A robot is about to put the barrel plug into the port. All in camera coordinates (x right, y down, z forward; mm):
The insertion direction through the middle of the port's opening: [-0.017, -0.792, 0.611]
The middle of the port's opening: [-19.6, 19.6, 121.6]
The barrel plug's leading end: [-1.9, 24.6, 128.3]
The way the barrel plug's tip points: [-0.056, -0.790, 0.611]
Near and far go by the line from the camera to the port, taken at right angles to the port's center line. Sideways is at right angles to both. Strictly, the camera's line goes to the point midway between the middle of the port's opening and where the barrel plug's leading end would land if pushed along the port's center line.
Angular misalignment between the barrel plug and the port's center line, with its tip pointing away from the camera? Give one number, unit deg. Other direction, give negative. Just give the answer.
0
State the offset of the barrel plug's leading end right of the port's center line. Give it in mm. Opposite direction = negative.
18
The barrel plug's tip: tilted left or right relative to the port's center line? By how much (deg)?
2° left
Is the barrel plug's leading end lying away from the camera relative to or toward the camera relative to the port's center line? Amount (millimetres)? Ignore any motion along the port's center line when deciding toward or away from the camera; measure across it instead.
7 mm away
